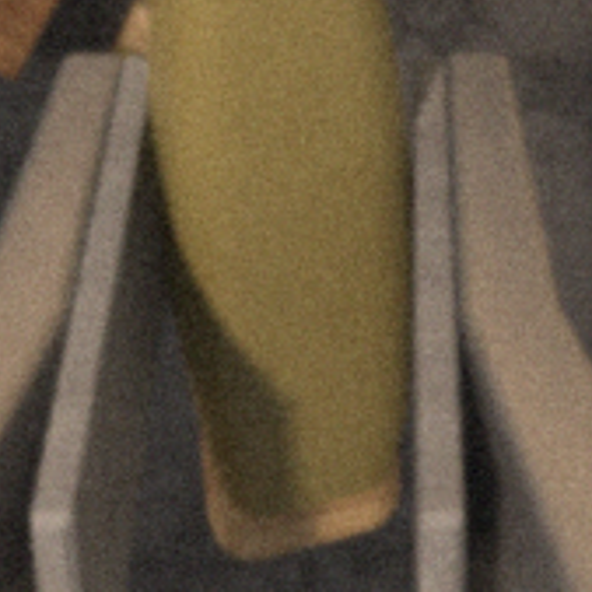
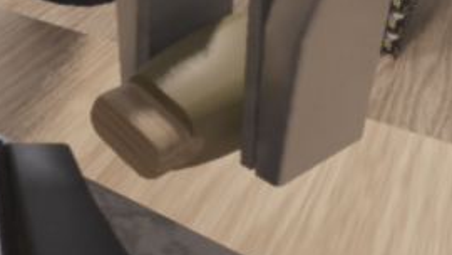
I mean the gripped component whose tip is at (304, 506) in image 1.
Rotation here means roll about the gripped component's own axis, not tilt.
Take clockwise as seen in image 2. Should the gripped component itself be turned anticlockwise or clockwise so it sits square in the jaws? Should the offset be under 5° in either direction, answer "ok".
Anticlockwise

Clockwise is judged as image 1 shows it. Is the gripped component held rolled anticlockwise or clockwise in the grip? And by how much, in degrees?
17° anticlockwise

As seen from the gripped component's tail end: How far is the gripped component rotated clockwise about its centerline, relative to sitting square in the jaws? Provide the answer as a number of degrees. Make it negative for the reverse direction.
-17

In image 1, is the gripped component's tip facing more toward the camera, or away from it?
Away

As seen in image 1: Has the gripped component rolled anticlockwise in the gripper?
Yes
